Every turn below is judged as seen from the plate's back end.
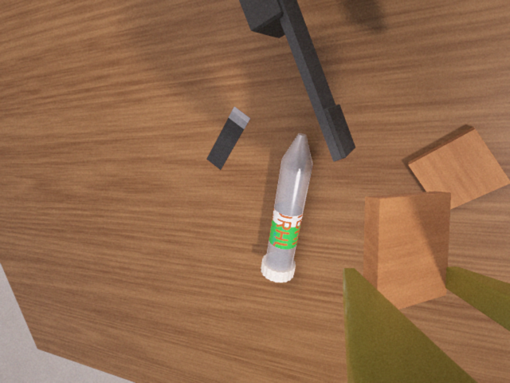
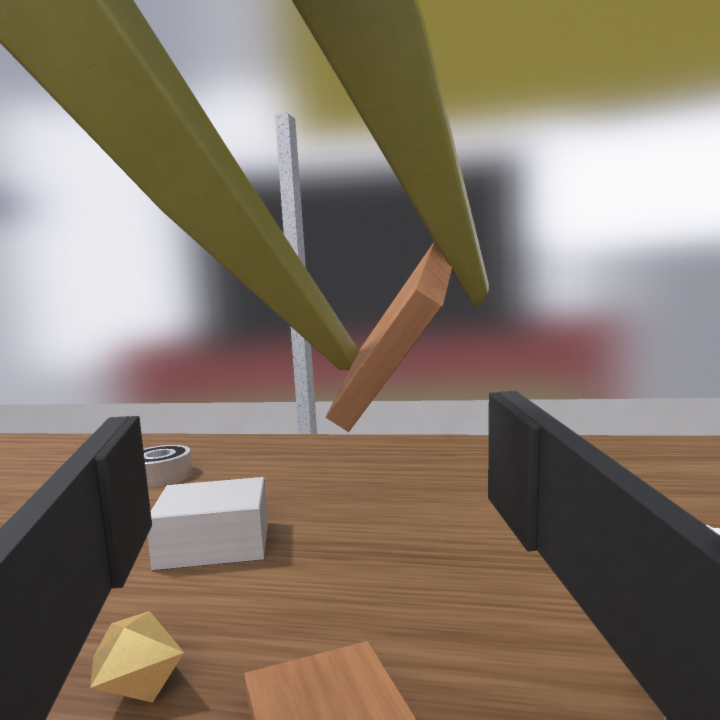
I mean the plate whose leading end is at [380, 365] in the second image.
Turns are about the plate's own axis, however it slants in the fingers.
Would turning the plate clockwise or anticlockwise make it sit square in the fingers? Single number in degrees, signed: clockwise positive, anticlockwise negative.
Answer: -26

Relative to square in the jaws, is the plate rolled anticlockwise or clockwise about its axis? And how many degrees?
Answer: Clockwise, 26°
